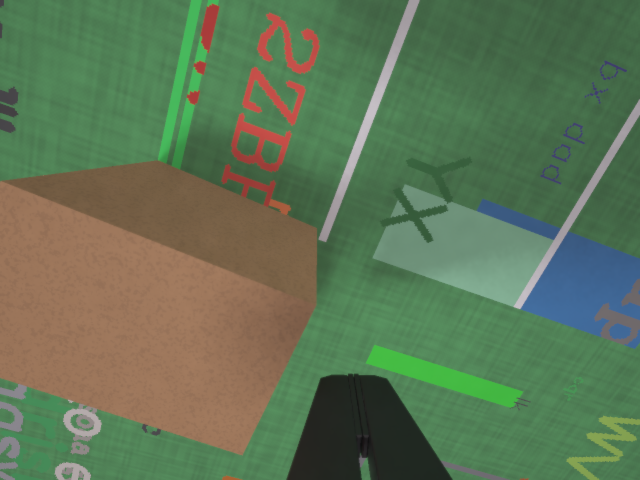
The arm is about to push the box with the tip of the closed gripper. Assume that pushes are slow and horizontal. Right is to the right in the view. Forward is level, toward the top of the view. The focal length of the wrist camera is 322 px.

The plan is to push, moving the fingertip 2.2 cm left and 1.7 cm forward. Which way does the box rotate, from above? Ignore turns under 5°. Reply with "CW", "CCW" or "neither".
CCW

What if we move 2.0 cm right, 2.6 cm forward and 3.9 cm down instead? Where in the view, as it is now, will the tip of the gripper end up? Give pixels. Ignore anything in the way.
(401, 241)
